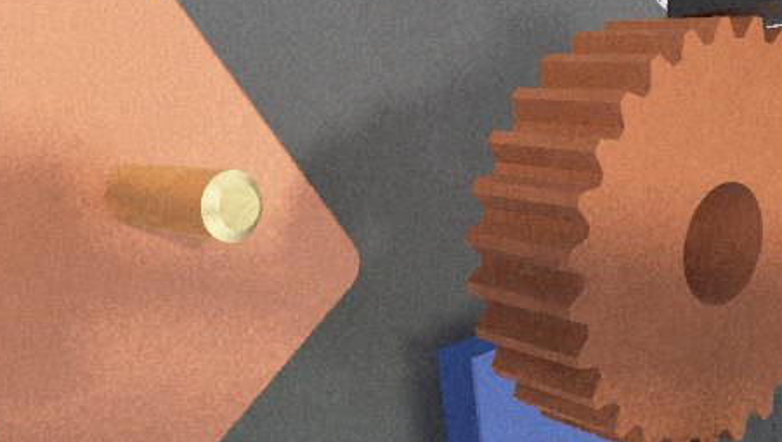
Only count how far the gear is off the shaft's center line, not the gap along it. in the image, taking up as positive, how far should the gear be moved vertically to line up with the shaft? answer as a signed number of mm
-2.9 mm

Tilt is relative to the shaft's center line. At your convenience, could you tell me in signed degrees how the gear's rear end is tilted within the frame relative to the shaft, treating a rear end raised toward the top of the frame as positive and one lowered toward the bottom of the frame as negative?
-3°

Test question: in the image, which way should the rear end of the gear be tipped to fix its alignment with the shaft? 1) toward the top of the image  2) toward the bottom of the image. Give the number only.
1

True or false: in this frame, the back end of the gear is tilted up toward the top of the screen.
False

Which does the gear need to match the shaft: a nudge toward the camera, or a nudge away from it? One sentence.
It needs a nudge toward the camera.

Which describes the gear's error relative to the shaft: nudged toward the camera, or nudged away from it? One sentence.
It's nudged away from the camera.
